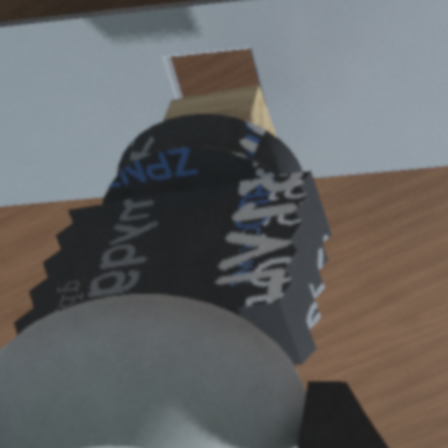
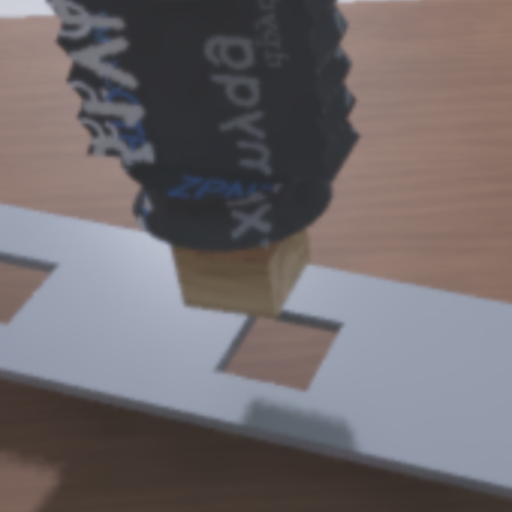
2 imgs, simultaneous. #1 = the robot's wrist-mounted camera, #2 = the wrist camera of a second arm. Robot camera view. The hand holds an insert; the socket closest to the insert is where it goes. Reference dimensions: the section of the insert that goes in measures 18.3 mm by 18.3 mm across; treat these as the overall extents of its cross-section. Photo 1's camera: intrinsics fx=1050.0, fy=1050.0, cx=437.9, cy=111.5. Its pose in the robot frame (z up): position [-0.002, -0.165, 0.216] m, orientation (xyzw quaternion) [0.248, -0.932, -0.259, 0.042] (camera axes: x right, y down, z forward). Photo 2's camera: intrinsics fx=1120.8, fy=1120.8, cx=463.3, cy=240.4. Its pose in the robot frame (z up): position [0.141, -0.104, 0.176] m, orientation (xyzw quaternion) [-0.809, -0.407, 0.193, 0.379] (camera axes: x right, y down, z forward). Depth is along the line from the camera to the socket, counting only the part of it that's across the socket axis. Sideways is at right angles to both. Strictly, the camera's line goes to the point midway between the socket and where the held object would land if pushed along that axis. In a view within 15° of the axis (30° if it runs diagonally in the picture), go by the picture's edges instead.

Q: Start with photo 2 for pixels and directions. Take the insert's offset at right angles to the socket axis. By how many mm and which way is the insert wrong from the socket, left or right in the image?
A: 4.0 mm left
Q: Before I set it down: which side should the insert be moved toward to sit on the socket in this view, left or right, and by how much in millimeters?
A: Right, 4.0 millimeters
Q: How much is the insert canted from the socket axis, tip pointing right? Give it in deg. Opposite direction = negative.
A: 0.7
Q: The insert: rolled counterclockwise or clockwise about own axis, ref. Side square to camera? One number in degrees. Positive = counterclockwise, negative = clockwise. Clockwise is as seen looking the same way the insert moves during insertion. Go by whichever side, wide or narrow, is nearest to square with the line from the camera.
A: -28.5
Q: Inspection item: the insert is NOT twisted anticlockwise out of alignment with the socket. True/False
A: False
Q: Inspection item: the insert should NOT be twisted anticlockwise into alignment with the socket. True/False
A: True
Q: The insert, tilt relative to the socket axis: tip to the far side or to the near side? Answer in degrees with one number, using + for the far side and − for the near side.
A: -3.8
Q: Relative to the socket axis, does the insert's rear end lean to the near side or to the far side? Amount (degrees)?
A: Far side, 3.8 deg
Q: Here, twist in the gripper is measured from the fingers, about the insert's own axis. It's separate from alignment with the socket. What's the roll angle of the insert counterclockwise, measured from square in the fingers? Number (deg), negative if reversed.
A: 11.1
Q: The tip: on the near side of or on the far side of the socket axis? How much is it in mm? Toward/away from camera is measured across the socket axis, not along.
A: Far side, 3.9 mm
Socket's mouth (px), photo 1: (217, 91)
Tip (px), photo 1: (229, 127)
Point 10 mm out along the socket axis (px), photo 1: (206, 115)
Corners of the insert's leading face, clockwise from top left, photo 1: (174, 99), (258, 84), (281, 154), (201, 167)
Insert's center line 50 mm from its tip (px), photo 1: (178, 295)
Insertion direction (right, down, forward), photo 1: [0.05, -0.50, 0.86]
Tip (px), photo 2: (249, 284)
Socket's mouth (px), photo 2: (280, 346)
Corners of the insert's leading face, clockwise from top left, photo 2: (225, 252), (308, 262), (275, 319), (187, 307)
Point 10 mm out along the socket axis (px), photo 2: (275, 309)
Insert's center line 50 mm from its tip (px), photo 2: (205, 44)
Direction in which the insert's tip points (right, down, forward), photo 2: [0.03, 0.81, 0.59]
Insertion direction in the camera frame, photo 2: [0.00, 0.77, 0.64]
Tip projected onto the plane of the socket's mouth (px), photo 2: (258, 336)
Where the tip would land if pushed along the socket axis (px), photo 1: (243, 94)
